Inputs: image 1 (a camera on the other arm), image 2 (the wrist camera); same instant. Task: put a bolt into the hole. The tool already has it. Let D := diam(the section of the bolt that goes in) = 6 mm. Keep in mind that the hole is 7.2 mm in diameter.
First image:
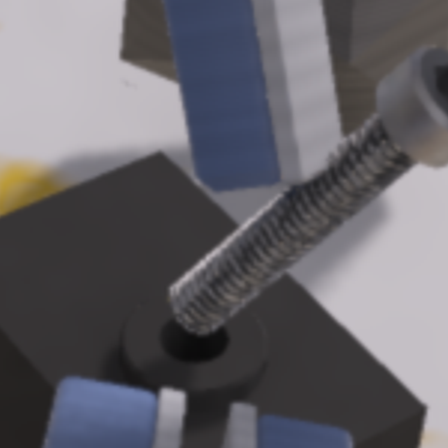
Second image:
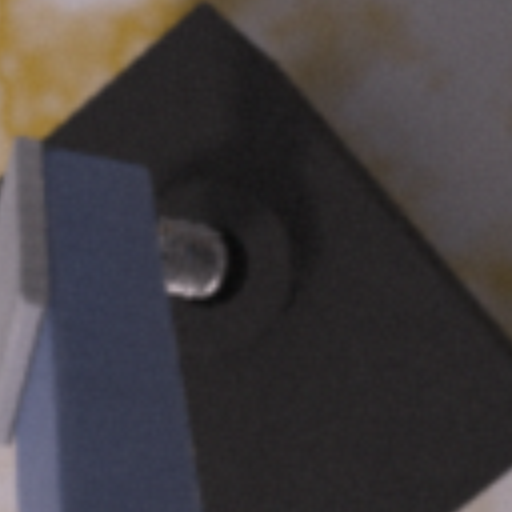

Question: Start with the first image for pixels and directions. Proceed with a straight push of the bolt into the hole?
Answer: No. Swing the bolt's back end 33° to the left and 9° further from the camera, pivoting on its tip. Then push it straight in.
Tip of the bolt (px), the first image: [192, 309]
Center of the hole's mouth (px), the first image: [194, 338]
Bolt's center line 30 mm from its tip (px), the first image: [386, 147]
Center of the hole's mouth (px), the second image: [207, 265]
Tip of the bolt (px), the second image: [202, 262]
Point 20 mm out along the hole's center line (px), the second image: [158, 255]
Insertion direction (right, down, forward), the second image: [0.28, 0.03, 0.96]
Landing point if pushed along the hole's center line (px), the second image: [211, 264]
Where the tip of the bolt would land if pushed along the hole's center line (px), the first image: [190, 338]

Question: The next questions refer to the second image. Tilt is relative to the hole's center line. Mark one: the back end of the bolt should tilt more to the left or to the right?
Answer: right

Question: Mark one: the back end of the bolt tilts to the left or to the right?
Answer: left
